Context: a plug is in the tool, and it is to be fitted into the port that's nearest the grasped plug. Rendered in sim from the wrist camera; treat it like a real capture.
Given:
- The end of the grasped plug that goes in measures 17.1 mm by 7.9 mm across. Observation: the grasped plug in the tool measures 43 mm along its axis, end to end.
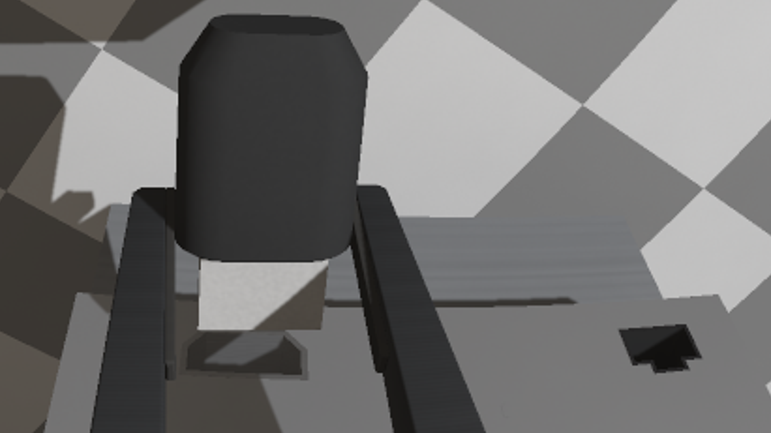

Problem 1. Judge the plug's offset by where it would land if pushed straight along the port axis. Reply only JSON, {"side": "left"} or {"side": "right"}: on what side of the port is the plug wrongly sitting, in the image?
{"side": "right"}
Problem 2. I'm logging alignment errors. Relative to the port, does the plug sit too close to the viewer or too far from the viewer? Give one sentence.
It sits too close to the viewer.
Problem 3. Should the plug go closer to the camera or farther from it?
Farther
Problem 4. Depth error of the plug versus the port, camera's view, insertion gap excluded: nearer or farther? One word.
nearer
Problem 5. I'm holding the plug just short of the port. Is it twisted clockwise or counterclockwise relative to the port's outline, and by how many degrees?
Counterclockwise, 5 degrees.
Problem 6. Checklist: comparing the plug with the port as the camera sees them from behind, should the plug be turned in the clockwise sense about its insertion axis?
Yes
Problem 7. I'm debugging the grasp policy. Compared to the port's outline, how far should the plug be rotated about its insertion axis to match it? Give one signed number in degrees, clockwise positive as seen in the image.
5°
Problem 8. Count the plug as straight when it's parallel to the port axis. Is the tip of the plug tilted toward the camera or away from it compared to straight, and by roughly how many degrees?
Toward the camera, 12°
